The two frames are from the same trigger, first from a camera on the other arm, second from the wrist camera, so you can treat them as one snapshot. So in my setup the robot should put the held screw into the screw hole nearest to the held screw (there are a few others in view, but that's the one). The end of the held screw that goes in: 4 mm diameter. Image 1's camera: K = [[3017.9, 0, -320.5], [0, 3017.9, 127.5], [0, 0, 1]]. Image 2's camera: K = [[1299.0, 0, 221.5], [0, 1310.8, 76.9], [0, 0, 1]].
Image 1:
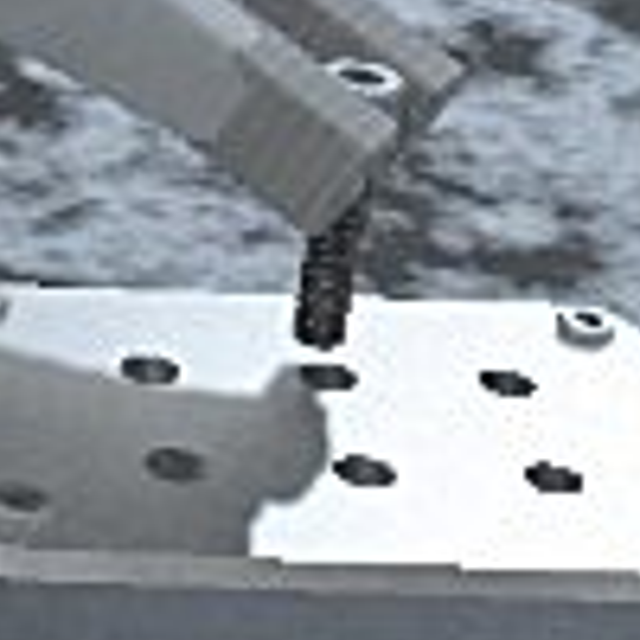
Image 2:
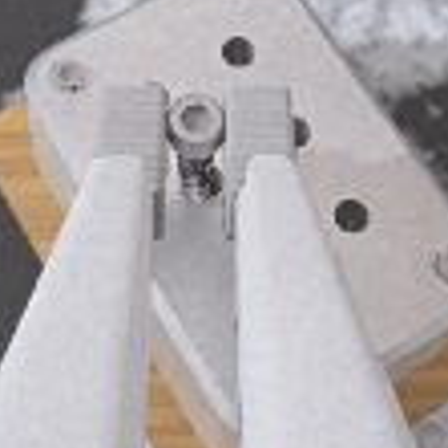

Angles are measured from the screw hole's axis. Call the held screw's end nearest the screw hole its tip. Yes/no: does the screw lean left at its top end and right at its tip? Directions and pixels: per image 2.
yes
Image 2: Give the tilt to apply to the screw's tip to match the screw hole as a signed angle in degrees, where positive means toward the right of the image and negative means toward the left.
-2.5°
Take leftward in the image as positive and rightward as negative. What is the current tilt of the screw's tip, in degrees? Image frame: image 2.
-2.5°
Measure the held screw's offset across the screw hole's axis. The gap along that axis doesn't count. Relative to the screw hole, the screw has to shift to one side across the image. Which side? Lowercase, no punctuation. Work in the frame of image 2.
right
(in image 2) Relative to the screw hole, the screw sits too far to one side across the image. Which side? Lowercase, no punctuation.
left
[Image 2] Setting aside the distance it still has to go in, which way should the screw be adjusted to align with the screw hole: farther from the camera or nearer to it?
Farther
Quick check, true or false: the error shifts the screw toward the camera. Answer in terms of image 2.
True
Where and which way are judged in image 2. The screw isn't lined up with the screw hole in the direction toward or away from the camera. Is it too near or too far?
Too near
